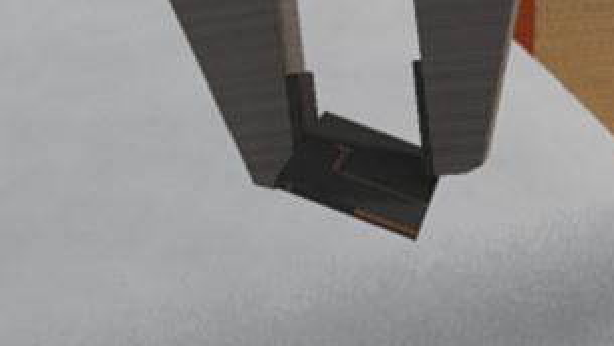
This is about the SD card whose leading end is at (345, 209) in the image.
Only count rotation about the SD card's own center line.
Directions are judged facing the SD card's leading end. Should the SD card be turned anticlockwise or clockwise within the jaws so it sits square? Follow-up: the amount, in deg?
Anticlockwise, 27 degrees
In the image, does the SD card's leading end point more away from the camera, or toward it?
Toward
